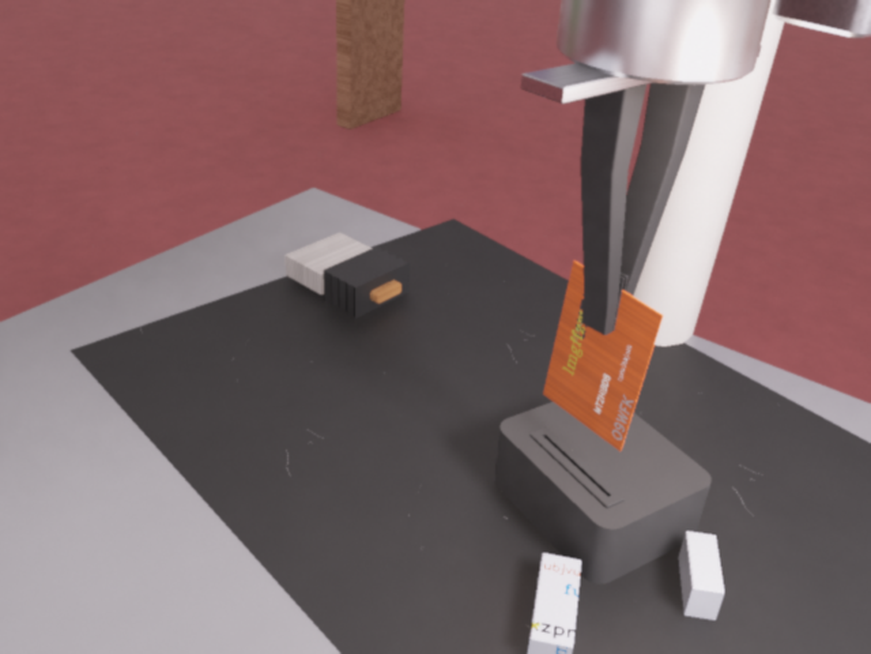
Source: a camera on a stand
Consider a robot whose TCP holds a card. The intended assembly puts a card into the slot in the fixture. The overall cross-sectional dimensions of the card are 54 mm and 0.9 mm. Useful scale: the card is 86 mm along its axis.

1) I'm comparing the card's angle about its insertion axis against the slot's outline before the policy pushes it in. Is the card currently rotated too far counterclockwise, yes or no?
Yes.
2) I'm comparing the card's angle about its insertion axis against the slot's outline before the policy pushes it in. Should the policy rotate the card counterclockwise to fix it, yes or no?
No.
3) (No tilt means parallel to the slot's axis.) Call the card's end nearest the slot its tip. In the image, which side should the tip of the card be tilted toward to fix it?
Right
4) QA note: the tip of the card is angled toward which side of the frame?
Left
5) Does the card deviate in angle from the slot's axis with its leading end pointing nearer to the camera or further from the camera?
Further
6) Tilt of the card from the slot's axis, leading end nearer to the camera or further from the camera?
Further
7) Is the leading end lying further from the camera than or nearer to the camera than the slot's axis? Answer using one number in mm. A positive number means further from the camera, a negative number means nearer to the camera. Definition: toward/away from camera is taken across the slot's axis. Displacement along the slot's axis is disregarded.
8.2
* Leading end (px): [580, 421]
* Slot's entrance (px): [575, 464]
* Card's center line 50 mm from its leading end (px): [600, 347]
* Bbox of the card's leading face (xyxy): [544, 395, 619, 450]
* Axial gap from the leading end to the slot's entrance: 22.3 mm
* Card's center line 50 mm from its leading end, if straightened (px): [595, 342]
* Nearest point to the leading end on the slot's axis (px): [581, 431]
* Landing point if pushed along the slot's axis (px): [575, 453]
